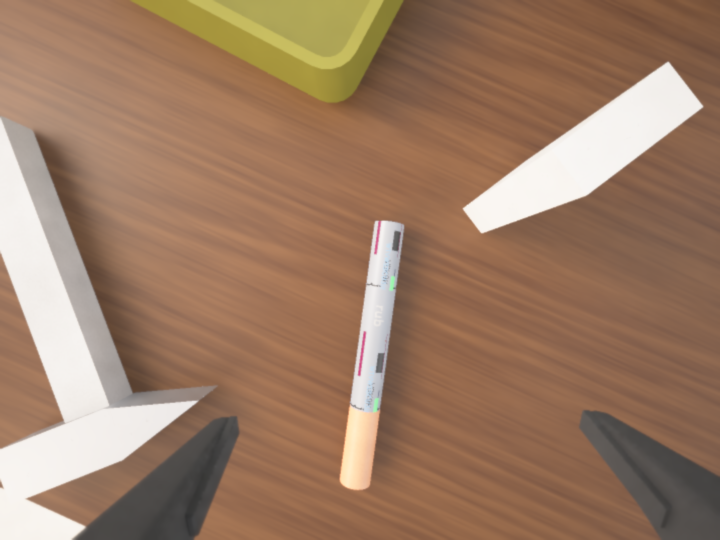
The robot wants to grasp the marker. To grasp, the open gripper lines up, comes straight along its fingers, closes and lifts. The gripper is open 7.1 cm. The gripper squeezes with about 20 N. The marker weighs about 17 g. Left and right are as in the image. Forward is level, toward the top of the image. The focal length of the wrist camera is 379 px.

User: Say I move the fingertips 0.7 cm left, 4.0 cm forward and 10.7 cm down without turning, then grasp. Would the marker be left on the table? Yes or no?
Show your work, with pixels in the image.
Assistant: Open fingertips: (294, 258) and (438, 256)
Their height above the table: 2.7 cm
Way in: clear.
Between the pads: nothing. They close 1.1 cm short of it.
Answer: Yes

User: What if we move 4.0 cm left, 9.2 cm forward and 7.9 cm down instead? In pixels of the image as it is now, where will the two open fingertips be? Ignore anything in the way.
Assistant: (203, 130) and (372, 127)

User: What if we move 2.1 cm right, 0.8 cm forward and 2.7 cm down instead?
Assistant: (345, 357) and (597, 352)
